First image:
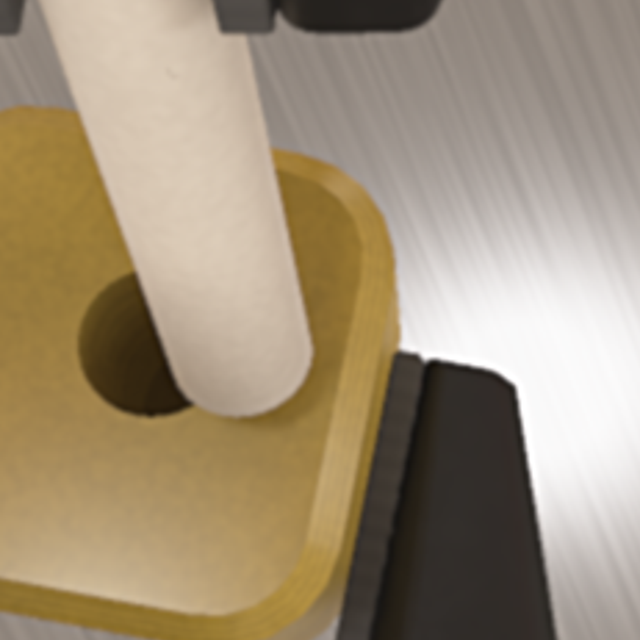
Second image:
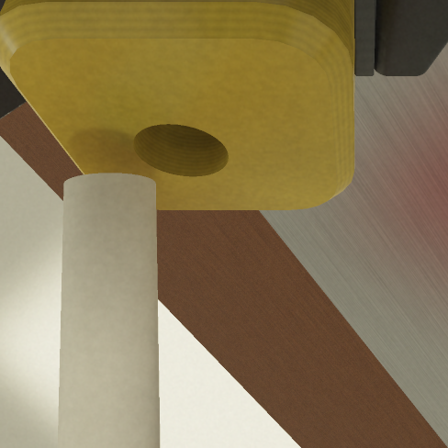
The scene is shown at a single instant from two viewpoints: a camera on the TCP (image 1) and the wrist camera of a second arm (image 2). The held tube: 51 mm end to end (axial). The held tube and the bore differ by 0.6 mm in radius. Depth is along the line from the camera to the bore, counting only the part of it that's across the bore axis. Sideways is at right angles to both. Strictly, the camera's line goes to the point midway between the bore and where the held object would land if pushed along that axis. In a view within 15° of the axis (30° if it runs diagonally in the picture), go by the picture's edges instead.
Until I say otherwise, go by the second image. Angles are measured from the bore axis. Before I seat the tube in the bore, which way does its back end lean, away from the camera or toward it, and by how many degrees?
Away from the camera, by 14 degrees.
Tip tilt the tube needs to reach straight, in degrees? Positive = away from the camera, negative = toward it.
+14°
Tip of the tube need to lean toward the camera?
No
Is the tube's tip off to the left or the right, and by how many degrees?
The left, 13°
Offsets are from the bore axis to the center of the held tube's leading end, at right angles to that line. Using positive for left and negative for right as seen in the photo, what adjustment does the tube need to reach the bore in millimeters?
-5.8 mm
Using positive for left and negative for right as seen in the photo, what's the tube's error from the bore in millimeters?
+5.8 mm
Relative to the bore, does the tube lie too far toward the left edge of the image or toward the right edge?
It lies too far toward the left edge.
